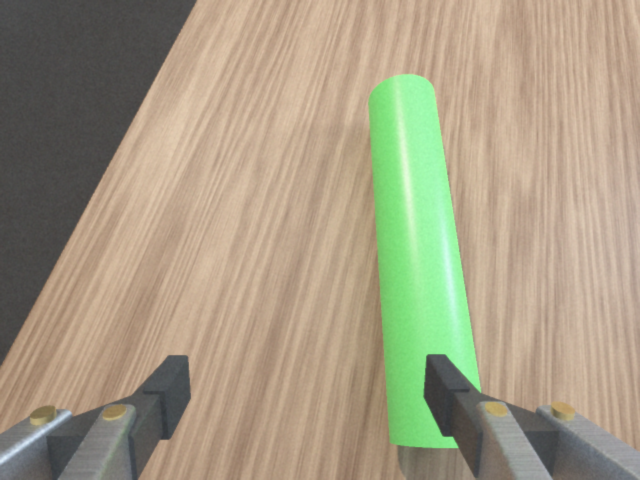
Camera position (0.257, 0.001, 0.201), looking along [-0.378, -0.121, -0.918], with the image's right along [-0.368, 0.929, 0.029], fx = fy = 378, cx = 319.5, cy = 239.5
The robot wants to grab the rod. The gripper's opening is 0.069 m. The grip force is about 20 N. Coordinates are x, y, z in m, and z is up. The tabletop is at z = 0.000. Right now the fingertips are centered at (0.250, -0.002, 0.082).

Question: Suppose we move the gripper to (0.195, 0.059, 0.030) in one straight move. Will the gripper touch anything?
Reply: Yes

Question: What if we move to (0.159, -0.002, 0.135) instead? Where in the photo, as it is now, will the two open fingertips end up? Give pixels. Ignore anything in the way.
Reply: (308, 13) and (572, 18)

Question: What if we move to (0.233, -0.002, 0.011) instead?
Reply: (249, 352) and (391, 351)

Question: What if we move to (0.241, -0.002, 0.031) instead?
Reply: (234, 364) and (396, 363)

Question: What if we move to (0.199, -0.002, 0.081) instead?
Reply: (263, 233) and (461, 234)

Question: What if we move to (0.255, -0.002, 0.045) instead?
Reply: (212, 396) and (393, 395)

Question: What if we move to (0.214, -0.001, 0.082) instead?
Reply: (247, 270) and (455, 271)

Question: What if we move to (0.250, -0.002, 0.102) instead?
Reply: (166, 371) and (446, 370)
